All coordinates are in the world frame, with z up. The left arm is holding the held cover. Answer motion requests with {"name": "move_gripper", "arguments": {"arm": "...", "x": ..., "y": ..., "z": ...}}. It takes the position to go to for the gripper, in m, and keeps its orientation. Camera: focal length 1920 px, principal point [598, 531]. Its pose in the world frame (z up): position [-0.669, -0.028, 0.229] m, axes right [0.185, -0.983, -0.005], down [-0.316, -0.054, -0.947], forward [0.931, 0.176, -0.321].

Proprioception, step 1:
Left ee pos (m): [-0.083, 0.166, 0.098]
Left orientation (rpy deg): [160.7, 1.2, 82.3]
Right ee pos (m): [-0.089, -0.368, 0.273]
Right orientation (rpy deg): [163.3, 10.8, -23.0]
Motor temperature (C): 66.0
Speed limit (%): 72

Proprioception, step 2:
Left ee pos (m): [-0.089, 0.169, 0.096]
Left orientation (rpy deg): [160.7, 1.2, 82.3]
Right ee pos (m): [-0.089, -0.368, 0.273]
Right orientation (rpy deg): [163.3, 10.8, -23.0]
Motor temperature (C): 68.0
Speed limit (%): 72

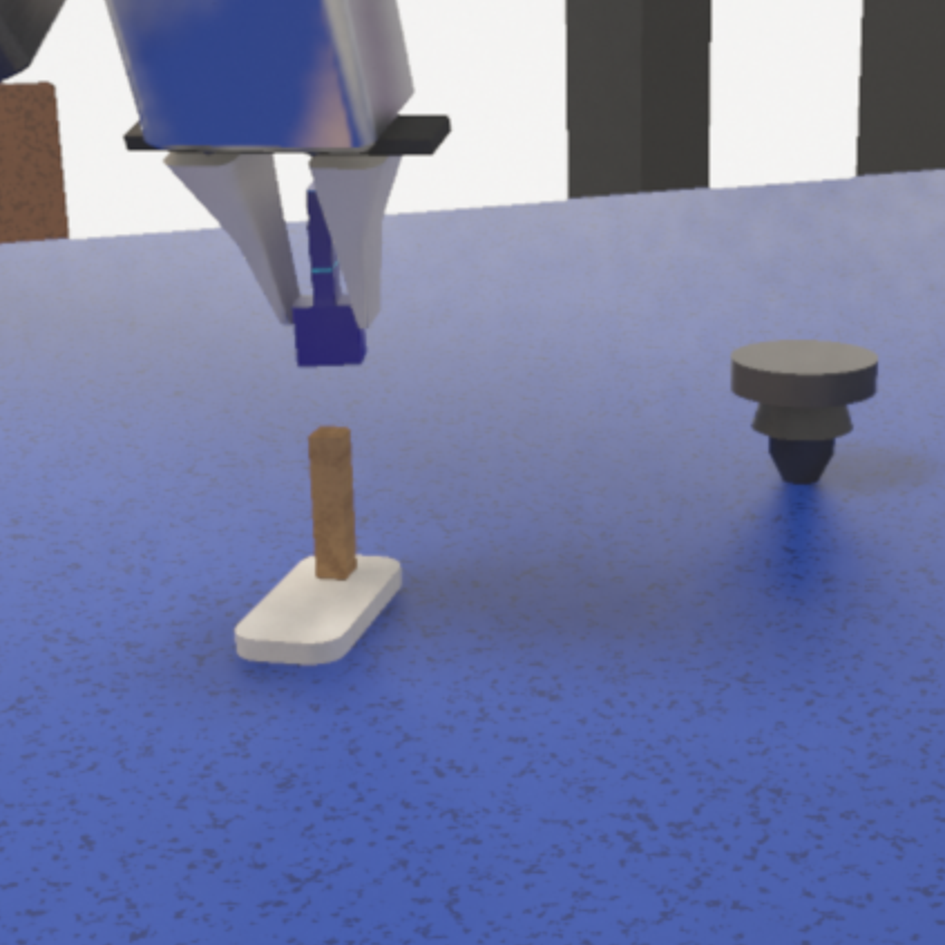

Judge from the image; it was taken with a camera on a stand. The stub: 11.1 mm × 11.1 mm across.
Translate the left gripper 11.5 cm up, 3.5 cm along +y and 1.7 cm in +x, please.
{"name": "move_gripper", "arguments": {"arm": "left", "x": -0.072, "y": 0.204, "z": 0.211}}
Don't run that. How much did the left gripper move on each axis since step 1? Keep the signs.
[-0.006, 0.003, -0.002]
